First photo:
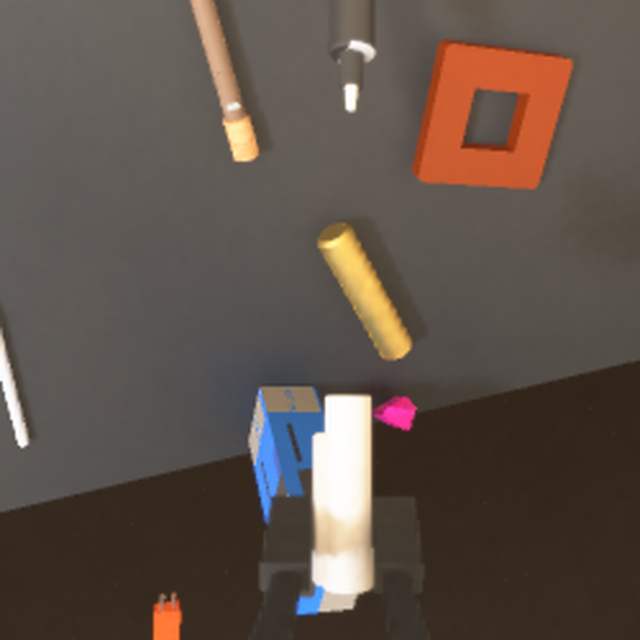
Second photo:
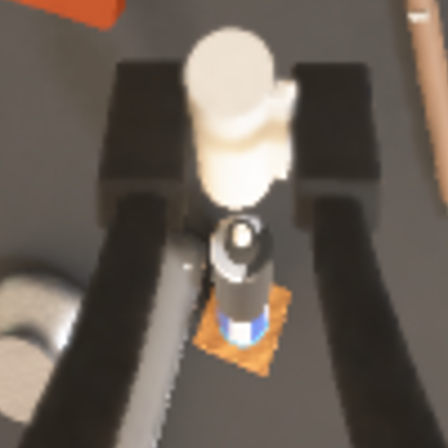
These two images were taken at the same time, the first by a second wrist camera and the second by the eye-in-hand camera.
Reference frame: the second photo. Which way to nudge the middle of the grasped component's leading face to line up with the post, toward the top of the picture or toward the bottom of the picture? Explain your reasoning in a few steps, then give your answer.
Leading end at x=236, y=169, post at x=241, y=229
Gap along the axis ≈ 69.7 mm
Pushed straight on, it lands at x=239, y=271
Its miss has a component of 42.3 px toward the bottom of the picture
Scale that way ≈ 6.14 px/mm
Offset = 42.3 / 6.14 = 6.9 mm
Final answer: Up

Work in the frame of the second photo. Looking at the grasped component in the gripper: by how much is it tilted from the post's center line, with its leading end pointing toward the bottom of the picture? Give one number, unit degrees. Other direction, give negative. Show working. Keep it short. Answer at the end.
Leading end at x=236, y=169
30 mm back along its center line: x=231, y=96
If it were straight, that would be at x=234, y=101
The difference has a component of 5.0 px toward the top of the picture
At about 8.87 px/mm, that's 5.0 / 8.87 = 0.6 mm
Its tail end leans asin(0.6 / 30) = 1° that way, so its leading end points toward the bottom of the picture
Final answer: 1
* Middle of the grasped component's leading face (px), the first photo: x=348, y=395
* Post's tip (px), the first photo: x=351, y=109
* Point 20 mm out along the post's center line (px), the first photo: x=350, y=186
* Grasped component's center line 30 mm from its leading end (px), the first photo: x=348, y=544
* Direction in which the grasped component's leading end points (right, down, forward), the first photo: [0.00, -0.97, 0.22]
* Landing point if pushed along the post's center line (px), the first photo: x=351, y=98

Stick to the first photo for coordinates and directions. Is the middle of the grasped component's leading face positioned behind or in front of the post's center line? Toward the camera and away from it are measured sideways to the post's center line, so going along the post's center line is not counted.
In front

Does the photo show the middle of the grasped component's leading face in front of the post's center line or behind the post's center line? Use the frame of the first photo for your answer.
In front
